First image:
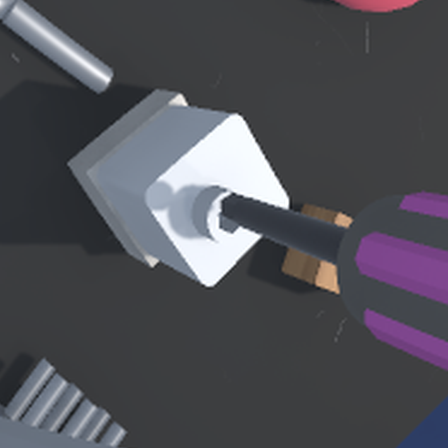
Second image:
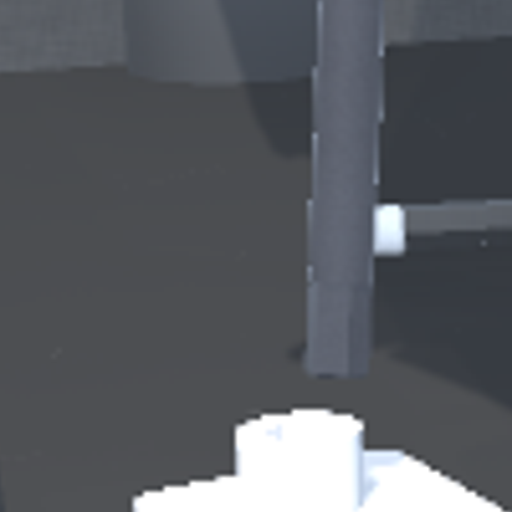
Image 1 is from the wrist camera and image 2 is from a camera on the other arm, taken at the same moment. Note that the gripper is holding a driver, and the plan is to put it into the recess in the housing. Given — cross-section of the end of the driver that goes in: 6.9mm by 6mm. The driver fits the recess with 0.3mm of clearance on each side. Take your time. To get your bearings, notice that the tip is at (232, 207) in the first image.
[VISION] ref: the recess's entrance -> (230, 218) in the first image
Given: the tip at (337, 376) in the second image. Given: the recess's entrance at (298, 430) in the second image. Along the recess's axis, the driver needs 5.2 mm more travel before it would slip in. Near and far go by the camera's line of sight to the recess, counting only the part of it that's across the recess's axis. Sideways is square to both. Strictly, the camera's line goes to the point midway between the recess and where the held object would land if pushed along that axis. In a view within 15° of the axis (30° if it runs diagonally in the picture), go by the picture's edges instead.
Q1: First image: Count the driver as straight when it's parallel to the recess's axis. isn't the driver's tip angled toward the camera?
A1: no

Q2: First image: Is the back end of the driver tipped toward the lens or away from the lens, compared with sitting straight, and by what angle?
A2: Toward the lens, 11°

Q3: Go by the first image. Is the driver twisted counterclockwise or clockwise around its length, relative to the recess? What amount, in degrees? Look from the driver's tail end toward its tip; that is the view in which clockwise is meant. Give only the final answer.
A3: Clockwise, 7°

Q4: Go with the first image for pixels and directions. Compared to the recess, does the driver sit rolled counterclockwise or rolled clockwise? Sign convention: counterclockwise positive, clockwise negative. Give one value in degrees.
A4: -7

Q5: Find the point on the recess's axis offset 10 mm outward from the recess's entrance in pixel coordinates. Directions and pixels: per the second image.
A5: (293, 338)

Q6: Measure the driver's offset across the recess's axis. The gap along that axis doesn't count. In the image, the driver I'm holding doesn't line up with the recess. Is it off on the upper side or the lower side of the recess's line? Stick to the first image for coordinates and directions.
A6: upper

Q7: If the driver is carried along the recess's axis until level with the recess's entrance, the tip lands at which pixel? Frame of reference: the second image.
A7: (339, 423)

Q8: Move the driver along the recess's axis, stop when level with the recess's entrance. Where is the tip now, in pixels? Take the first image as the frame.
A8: (221, 203)

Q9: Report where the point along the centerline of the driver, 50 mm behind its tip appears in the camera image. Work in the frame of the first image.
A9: (329, 242)

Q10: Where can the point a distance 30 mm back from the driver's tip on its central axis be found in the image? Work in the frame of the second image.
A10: (348, 91)

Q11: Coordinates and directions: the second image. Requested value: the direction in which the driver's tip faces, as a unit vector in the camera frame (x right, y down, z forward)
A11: [-0.04, 1.00, 0.04]

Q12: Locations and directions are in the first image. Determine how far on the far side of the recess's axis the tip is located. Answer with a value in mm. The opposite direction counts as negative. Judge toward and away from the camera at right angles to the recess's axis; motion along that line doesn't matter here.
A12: -3.8

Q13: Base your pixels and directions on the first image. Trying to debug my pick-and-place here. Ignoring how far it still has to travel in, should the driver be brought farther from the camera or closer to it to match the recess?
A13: Farther
